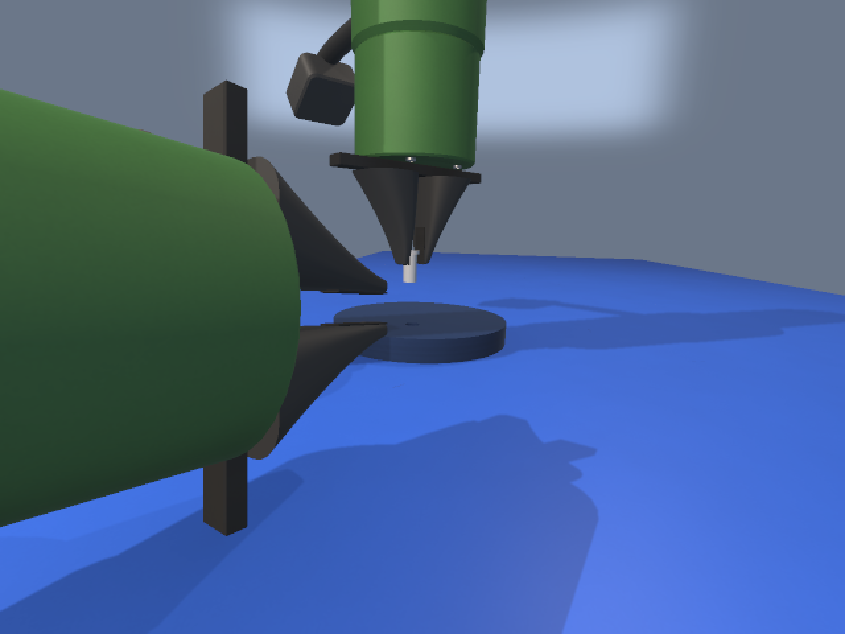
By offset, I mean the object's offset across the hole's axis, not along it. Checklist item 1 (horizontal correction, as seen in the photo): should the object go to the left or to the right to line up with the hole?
Right
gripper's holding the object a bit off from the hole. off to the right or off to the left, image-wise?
to the left
